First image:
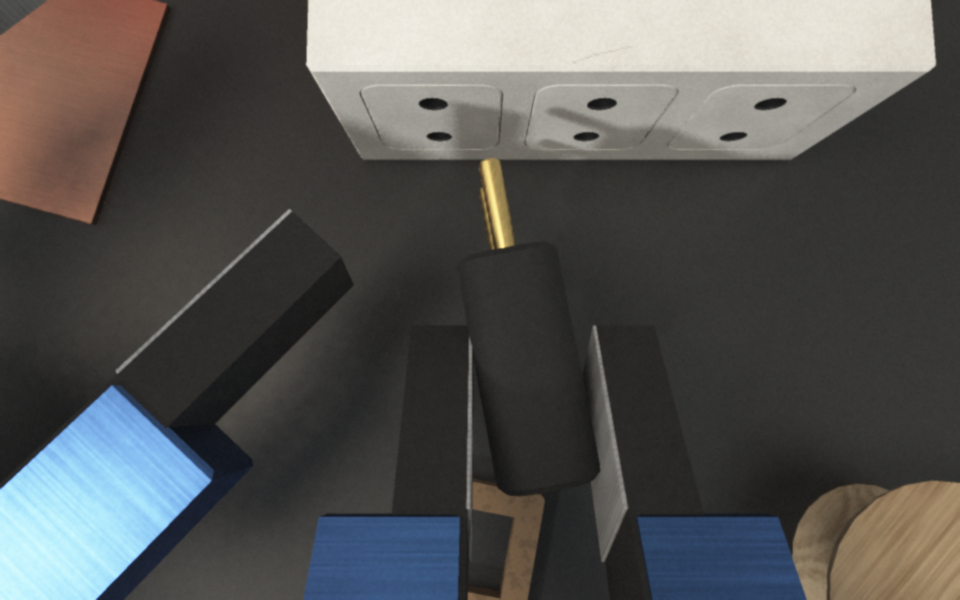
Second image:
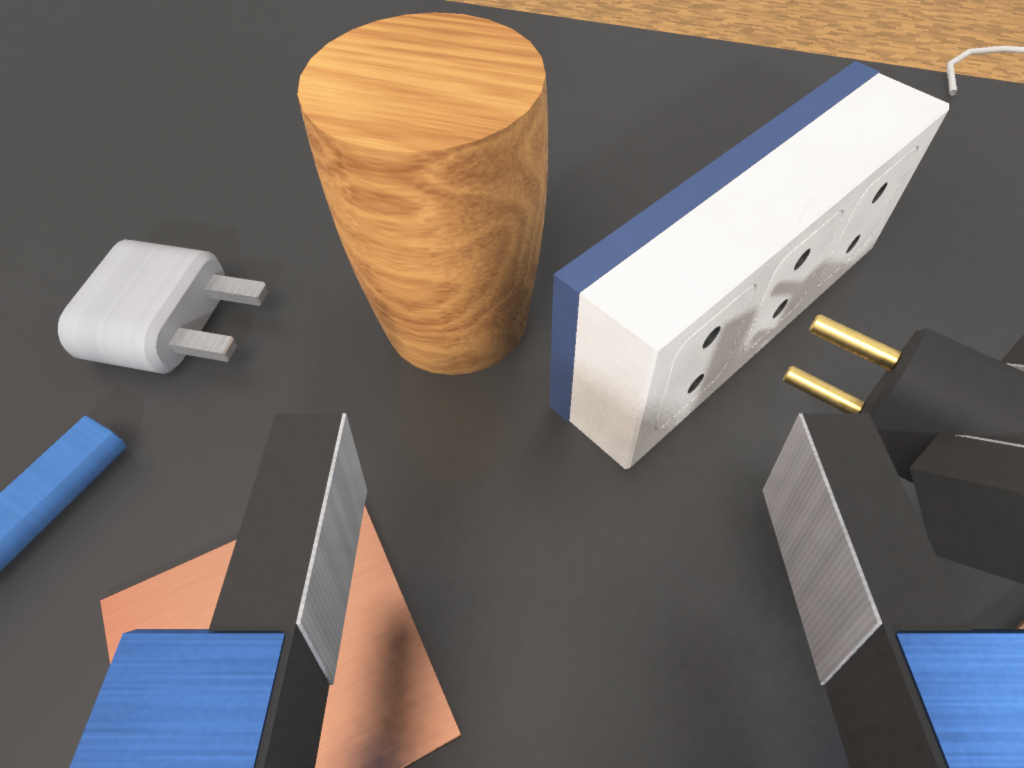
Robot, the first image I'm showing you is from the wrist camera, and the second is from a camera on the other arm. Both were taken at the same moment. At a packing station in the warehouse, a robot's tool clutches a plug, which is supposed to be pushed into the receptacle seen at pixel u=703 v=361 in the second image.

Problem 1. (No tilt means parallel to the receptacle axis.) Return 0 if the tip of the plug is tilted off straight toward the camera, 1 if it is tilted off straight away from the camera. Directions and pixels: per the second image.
0
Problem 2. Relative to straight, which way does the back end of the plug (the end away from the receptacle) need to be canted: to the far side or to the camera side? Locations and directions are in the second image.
Camera side
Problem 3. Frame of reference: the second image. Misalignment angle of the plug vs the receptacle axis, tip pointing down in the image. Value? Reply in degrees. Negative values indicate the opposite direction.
8
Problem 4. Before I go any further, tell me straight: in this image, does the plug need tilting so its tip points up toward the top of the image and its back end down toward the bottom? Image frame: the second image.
Yes
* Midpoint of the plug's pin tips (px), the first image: (488, 175)
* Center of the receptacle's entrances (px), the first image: (436, 121)
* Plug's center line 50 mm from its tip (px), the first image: (531, 405)
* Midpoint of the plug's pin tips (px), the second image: (799, 348)
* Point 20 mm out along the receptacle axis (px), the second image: (771, 411)
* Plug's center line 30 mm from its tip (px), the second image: (931, 413)
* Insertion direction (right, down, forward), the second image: [-0.68, -0.59, 0.44]
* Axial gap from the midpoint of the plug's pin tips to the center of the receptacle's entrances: 16.0 mm
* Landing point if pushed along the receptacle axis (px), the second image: (742, 311)
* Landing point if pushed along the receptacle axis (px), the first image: (487, 104)
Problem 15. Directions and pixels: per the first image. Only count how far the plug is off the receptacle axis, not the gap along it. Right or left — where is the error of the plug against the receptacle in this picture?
Right
